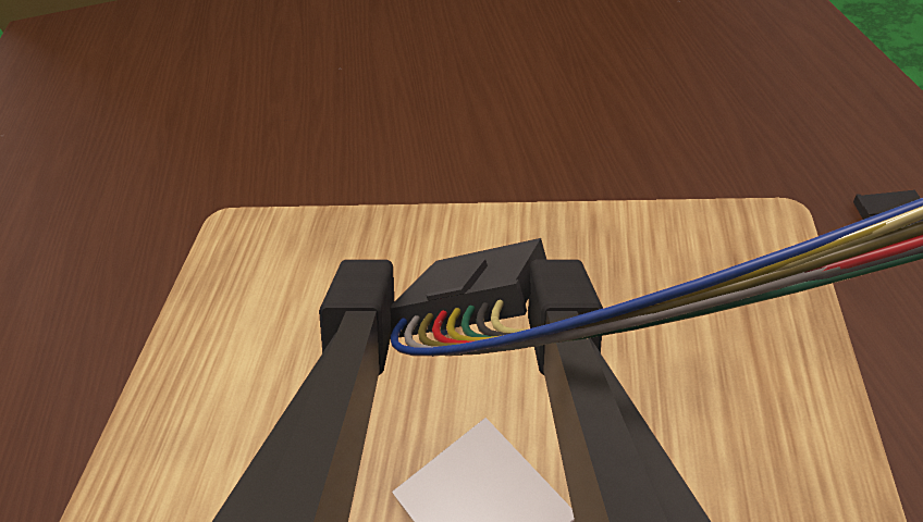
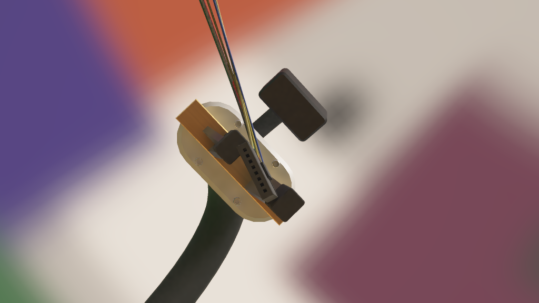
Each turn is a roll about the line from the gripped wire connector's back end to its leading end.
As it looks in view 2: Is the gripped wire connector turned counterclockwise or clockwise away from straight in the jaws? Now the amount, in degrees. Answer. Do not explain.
clockwise, 17°
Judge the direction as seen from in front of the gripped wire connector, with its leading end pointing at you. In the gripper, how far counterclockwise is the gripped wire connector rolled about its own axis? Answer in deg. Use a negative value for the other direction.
-17
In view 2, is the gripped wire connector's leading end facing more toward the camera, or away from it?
toward
